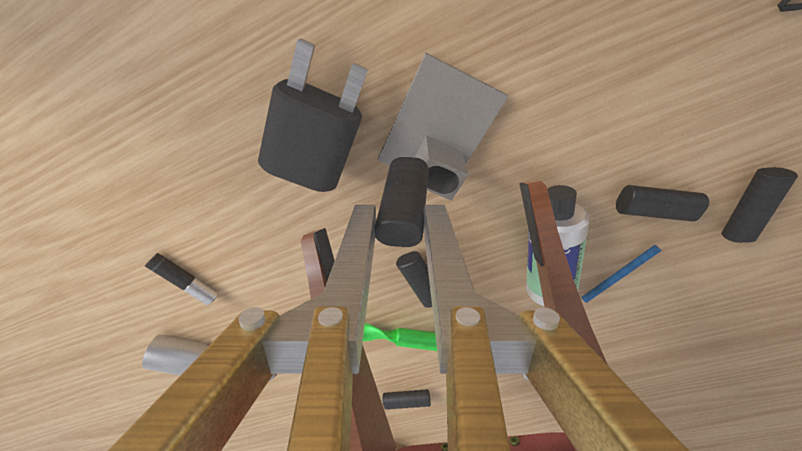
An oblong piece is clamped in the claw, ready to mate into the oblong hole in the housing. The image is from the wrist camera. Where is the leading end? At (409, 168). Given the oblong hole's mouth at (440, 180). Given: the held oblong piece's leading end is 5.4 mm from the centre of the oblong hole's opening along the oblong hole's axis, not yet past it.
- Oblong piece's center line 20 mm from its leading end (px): (404, 198)
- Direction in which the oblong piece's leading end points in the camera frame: [0.10, -0.66, 0.75]
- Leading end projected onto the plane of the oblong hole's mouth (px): (409, 162)

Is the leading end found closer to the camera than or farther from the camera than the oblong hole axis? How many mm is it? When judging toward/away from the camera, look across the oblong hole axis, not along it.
9.4 mm closer

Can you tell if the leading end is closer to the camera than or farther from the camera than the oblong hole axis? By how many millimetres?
9.4 mm closer

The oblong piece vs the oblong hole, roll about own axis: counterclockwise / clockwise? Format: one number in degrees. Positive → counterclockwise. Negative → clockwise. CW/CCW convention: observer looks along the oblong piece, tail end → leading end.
+25

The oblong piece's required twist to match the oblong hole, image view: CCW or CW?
CW

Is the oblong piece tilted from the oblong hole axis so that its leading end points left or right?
Right

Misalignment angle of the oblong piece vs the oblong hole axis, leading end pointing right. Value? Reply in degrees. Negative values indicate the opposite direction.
+5

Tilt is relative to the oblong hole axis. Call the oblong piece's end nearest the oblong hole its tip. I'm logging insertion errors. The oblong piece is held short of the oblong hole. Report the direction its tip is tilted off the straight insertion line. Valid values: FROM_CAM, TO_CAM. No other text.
TO_CAM

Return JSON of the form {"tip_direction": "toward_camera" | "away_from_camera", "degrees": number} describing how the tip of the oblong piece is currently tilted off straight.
{"tip_direction": "toward_camera", "degrees": 5}
